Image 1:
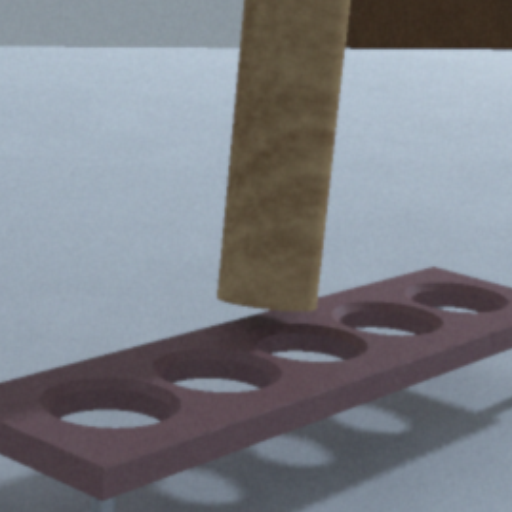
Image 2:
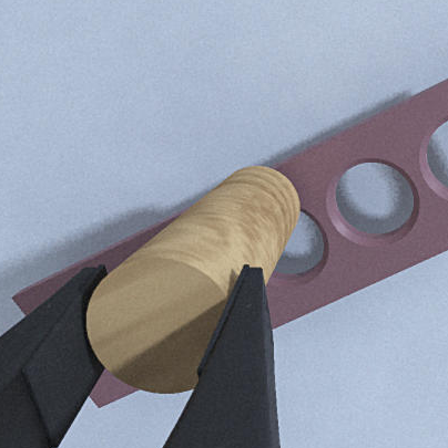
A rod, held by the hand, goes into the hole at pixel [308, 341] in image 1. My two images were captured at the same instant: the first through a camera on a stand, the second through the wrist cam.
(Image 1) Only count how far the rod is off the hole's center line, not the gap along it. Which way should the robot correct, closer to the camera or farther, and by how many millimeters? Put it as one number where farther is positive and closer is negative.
-11.8 mm
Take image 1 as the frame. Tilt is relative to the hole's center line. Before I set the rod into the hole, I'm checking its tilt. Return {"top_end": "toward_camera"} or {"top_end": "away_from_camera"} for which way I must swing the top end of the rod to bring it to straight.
{"top_end": "toward_camera"}
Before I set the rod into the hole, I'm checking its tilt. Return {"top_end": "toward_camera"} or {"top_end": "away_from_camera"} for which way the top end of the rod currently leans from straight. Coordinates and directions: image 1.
{"top_end": "away_from_camera"}
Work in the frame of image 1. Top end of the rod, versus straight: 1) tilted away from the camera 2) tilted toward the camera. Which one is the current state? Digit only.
1
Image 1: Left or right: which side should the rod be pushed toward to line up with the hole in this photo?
right
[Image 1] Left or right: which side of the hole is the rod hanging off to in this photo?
left
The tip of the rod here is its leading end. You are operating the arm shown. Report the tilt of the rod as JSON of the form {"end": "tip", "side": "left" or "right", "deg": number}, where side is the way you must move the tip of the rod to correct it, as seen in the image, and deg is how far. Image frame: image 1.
{"end": "tip", "side": "right", "deg": 2}
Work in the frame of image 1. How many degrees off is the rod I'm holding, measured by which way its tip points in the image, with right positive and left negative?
-2°
